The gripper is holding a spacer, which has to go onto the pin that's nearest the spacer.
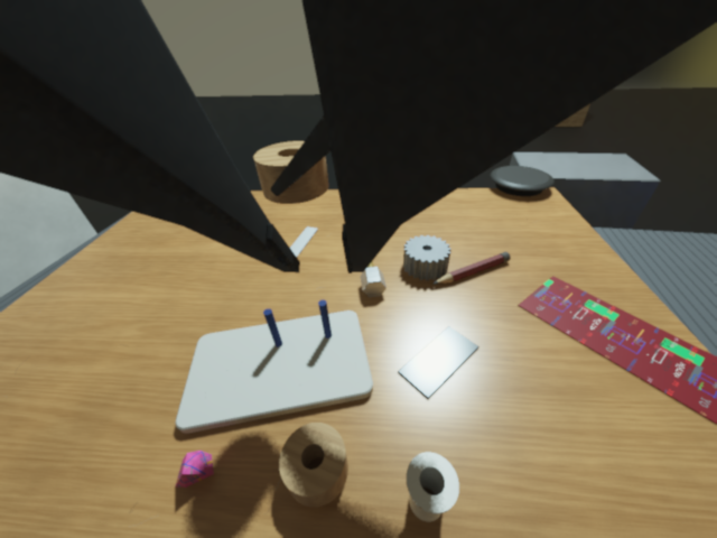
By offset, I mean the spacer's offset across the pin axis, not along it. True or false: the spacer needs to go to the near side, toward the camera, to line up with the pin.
True

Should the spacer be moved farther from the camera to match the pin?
No

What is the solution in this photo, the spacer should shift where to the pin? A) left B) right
B
